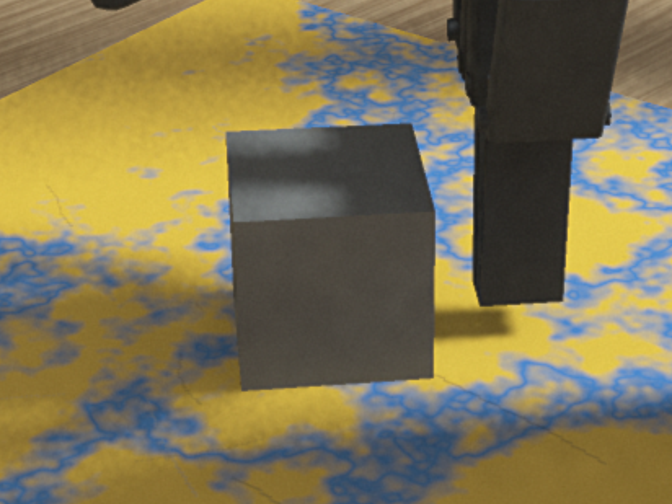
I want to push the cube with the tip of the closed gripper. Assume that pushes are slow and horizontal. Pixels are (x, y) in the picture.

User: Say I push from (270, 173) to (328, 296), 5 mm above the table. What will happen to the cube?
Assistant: It slides along with almost no turn.
